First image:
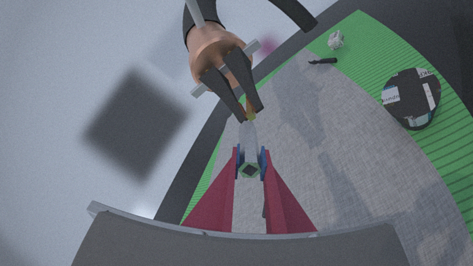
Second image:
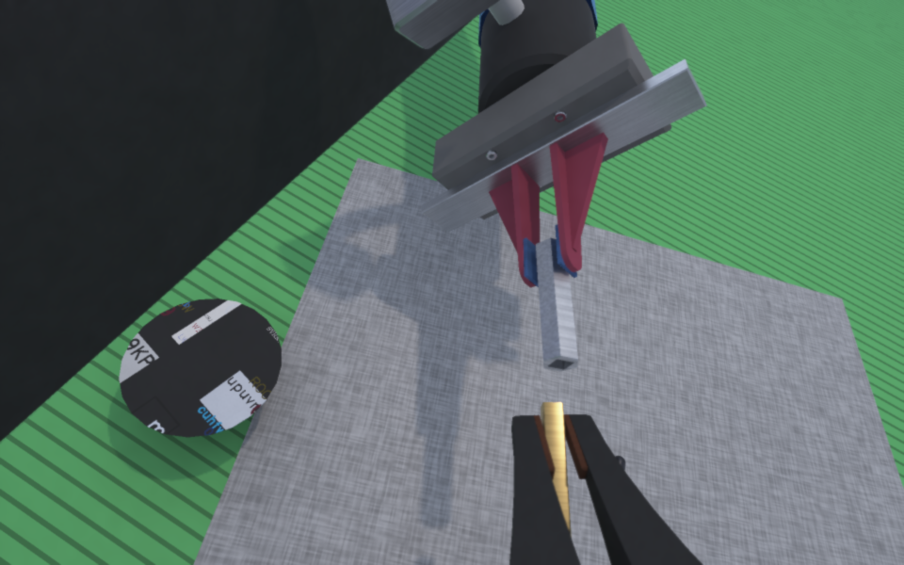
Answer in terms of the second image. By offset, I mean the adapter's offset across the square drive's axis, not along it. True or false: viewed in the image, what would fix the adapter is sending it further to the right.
False
